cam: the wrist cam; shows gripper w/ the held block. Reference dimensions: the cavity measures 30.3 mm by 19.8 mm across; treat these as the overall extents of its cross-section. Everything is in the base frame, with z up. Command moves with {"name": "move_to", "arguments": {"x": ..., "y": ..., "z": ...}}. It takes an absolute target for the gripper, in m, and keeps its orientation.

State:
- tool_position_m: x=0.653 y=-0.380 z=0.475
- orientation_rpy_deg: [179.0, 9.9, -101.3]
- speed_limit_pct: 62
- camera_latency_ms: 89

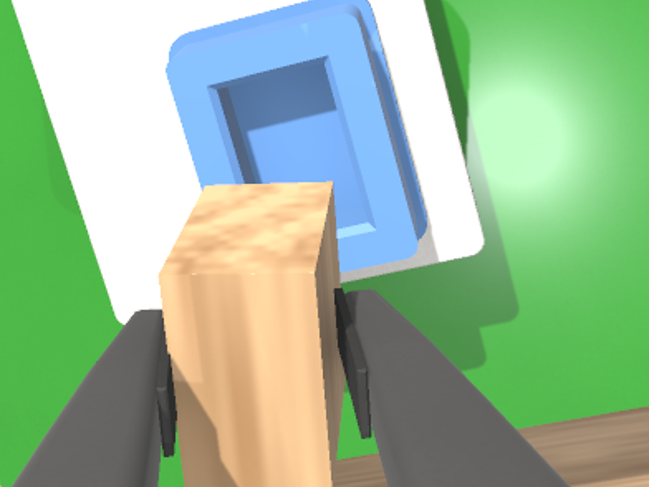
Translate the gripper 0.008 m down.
{"name": "move_to", "arguments": {"x": 0.653, "y": -0.380, "z": 0.467}}
